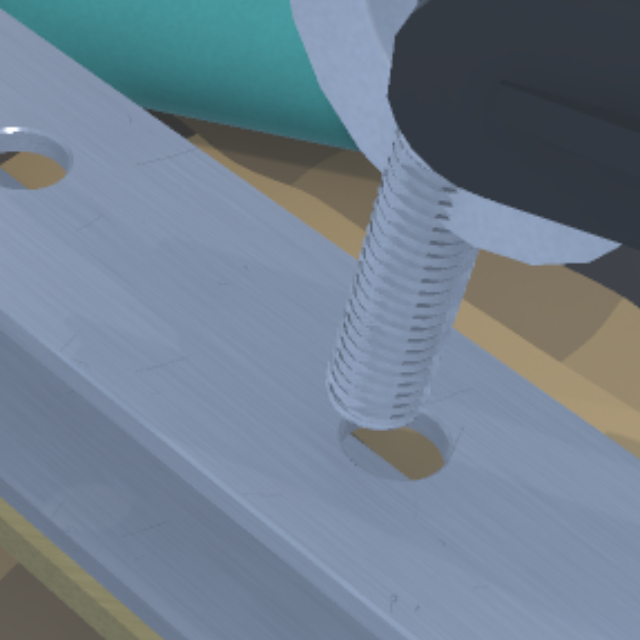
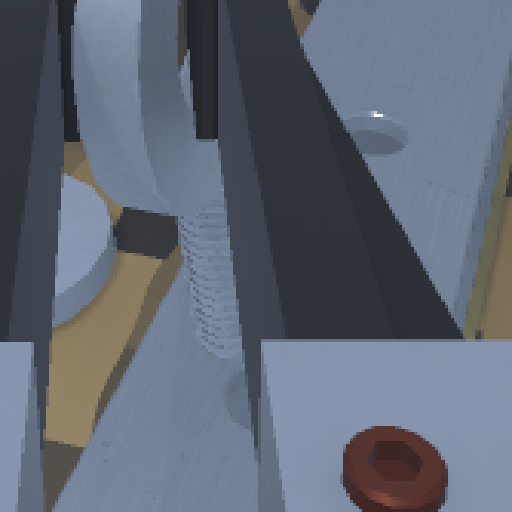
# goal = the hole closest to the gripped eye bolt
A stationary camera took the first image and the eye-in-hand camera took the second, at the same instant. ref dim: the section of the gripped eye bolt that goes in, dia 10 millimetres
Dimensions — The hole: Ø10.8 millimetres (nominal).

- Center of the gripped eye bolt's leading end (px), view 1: [374, 391]
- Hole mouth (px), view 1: [395, 439]
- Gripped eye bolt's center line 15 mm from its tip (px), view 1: [407, 288]
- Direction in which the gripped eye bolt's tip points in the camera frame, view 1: [-0.17, 0.62, 0.77]
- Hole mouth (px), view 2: [270, 396]
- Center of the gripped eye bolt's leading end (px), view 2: [236, 328]
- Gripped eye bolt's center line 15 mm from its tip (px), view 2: [223, 238]
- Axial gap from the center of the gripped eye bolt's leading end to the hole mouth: 0.0088 m
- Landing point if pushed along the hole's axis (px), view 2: [235, 383]
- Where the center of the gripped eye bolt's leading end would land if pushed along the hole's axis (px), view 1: [361, 457]
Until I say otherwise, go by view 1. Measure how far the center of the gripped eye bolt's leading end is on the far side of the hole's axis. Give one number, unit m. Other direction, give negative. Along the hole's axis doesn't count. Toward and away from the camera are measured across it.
-0.0035
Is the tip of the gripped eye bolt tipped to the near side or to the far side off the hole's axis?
Far side
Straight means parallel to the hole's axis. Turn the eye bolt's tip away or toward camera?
toward
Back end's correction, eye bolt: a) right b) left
b
